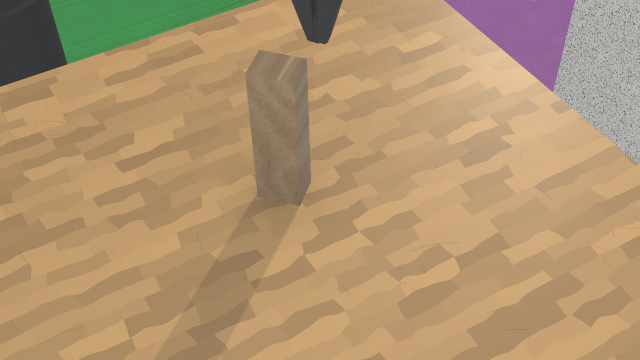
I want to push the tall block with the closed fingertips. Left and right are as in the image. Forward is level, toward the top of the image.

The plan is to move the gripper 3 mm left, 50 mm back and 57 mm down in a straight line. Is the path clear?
No.
